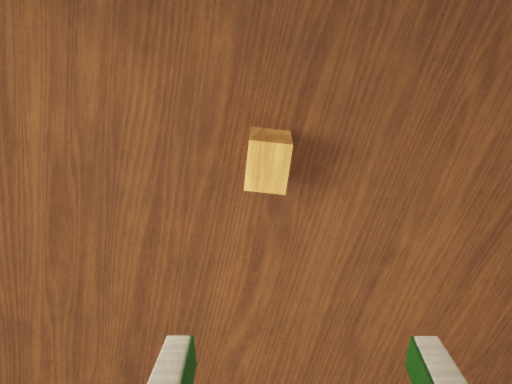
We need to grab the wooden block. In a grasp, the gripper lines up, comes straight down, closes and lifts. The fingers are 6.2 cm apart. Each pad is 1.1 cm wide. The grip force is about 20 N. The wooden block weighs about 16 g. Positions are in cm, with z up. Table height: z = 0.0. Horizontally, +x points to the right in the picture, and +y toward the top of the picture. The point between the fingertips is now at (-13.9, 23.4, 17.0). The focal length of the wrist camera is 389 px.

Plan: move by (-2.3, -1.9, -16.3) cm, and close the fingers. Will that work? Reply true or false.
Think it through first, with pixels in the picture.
Open fingertips: (201, 183) and (290, 182)
Their height above the table: 0.7 cm
Way in: clear.
The fingers overlap it by 2.3 cm from their tips.
They only catch its edge, so the first finger pushes it aside.
Answer: false
